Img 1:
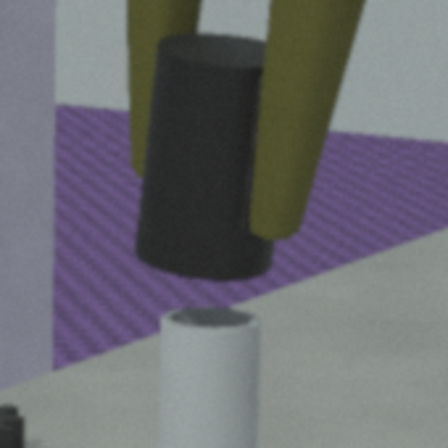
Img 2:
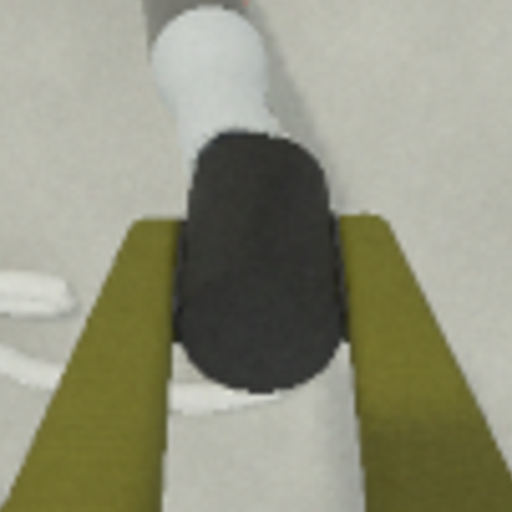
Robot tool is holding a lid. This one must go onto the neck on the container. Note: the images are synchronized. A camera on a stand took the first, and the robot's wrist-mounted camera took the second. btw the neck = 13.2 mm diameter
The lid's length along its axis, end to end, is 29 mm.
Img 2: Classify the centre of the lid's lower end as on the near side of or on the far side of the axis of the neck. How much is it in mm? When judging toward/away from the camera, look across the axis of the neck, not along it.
1 mm to the far side

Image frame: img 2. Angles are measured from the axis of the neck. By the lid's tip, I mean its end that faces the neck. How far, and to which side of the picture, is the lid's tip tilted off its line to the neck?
8° to the right

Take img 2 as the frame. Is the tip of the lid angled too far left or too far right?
Too far right

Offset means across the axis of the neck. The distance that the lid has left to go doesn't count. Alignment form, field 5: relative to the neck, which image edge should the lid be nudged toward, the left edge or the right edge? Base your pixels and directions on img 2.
Left edge

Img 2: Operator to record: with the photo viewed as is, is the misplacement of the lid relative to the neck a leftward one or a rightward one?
Rightward
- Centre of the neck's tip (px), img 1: [211, 318]
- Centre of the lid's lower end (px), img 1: [202, 259]
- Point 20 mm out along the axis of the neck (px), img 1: [214, 169]
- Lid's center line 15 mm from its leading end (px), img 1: [215, 151]
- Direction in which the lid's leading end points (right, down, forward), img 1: [-0.07, 0.95, 0.31]
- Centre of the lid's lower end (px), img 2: [258, 194]
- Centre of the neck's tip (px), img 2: [234, 166]
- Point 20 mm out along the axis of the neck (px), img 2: [255, 248]
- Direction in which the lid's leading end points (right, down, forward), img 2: [-0.02, -0.51, 0.86]
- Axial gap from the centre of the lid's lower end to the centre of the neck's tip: 8 mm
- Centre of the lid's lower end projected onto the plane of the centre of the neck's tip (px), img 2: [250, 165]
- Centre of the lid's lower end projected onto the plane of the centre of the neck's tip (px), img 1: [201, 314]
